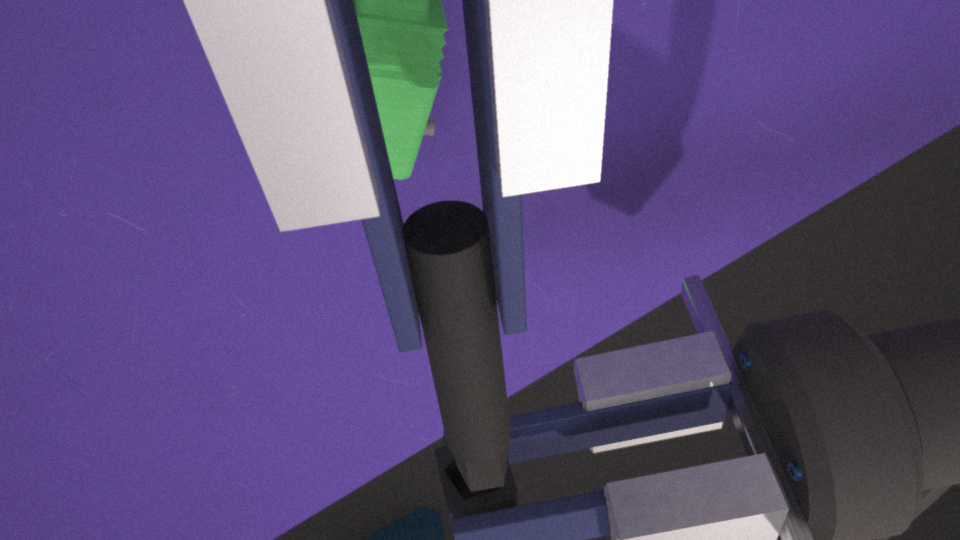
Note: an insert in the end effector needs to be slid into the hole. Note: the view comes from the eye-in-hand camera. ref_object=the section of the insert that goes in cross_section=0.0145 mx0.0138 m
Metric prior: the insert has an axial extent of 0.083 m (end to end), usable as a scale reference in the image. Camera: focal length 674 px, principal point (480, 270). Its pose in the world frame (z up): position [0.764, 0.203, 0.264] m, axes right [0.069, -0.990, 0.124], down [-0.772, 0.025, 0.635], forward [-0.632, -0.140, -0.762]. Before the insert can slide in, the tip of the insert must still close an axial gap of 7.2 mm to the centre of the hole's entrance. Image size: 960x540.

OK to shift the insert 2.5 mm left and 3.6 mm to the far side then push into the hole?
Not yet. Swing the insert's back end 8 deg to the near side, pivoting on its tip. Turn it 6 deg counterclockwise, as seen from its back end. Then make that move, and push it straight in.
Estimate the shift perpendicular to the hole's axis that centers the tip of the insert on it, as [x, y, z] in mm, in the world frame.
[0.1, 2.6, -3.6]
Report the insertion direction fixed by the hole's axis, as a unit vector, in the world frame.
[-0.98, -0.15, -0.12]
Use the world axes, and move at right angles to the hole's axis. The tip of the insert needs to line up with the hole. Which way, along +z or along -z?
-z
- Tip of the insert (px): (484, 470)
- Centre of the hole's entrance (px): (475, 471)
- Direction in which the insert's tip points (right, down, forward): [0.10, 0.76, 0.64]
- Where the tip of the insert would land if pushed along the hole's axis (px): (485, 481)
